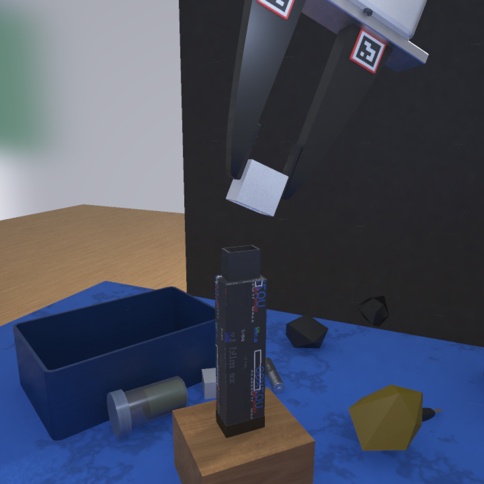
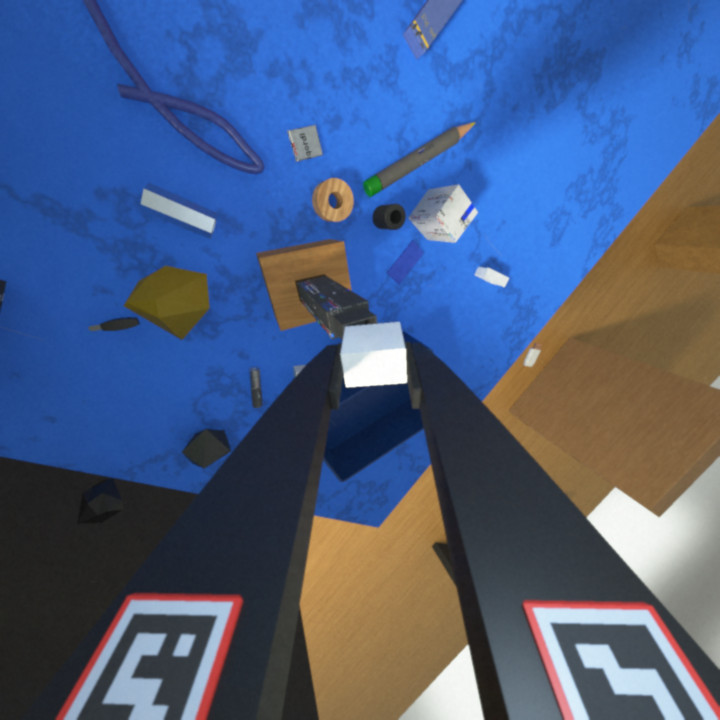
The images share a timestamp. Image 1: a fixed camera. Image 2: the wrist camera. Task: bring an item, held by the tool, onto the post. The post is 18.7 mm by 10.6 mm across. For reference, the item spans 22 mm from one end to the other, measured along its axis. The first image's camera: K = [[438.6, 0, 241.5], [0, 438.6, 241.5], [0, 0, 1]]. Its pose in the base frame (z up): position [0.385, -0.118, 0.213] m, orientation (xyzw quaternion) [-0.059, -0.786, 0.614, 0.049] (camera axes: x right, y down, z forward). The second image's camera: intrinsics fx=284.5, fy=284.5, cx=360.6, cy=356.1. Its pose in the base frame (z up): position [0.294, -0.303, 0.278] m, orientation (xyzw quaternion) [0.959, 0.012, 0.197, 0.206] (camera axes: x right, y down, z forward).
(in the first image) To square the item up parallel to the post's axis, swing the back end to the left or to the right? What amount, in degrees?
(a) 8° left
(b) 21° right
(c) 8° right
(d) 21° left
d

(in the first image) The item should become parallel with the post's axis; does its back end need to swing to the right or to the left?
Left

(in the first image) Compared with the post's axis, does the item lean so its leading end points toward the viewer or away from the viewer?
Toward

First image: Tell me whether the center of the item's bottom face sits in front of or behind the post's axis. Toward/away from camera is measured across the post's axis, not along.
In front

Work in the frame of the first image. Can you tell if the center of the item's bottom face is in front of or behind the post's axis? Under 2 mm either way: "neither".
In front

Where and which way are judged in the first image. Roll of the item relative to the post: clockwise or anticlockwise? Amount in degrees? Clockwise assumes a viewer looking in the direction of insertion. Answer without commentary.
Clockwise, 1°

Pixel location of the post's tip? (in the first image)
x=240, y=248

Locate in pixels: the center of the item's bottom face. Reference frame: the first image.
x=249, y=207

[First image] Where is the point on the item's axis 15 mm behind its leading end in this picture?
x=259, y=181

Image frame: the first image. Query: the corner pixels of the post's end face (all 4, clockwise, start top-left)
x=221, y=248, x=252, y=244, x=260, y=249, x=228, y=252

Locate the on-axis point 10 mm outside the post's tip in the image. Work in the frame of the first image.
x=241, y=230

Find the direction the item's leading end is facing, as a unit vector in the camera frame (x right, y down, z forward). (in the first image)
[-0.36, 0.93, 0.02]

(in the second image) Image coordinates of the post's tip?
x=361, y=329

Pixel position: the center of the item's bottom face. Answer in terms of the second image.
x=373, y=339

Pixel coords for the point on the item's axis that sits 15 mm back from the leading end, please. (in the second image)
x=374, y=357

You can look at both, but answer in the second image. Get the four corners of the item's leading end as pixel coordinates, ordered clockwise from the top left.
x=345, y=326, x=399, y=321, x=401, y=351, x=349, y=355

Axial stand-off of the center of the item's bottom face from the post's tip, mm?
23.1 mm

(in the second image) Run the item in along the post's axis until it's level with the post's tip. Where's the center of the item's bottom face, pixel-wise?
x=354, y=323

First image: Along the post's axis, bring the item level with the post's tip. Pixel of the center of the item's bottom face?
x=248, y=250

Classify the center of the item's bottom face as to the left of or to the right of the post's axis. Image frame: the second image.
Left

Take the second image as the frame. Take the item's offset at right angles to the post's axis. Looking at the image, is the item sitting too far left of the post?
Yes
